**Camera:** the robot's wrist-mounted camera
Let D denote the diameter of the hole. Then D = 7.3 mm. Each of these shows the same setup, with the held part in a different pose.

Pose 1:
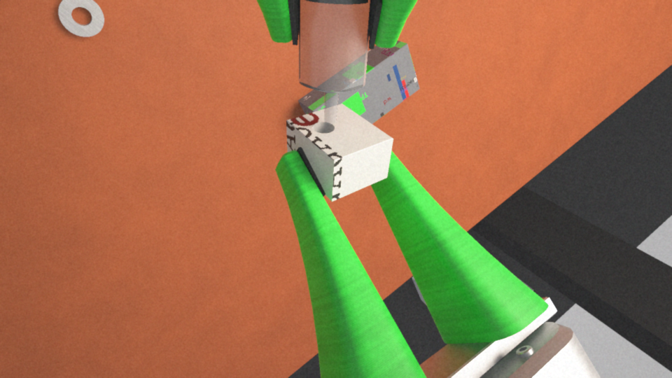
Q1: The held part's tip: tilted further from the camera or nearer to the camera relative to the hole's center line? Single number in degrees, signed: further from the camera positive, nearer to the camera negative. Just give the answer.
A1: -8

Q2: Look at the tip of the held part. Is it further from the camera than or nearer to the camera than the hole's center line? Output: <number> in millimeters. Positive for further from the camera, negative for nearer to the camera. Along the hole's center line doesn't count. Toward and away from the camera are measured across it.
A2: 0

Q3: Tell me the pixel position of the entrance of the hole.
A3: (323, 127)

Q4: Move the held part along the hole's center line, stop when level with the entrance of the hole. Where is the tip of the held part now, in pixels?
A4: (330, 127)

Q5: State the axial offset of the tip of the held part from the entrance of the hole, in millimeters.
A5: 2 mm

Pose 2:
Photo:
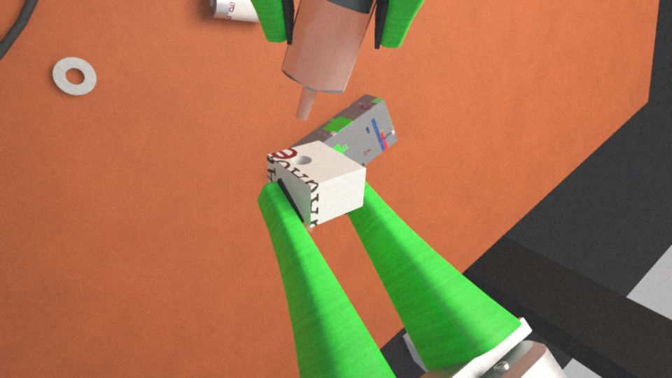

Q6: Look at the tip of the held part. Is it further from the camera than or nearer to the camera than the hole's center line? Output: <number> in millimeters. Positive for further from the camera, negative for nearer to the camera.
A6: -4

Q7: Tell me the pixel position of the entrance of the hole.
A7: (301, 160)

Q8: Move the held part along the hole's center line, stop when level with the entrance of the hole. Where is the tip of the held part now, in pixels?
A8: (301, 165)

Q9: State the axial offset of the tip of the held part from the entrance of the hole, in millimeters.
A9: 17 mm

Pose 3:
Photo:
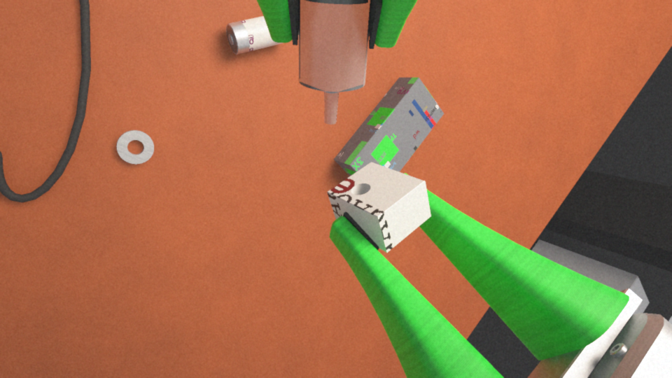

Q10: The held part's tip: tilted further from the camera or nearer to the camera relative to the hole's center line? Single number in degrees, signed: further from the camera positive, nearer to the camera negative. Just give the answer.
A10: 0

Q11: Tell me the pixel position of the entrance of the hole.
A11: (360, 189)

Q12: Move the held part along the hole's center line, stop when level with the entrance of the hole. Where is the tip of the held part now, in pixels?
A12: (350, 191)

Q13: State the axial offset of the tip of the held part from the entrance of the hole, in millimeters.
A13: 28 mm
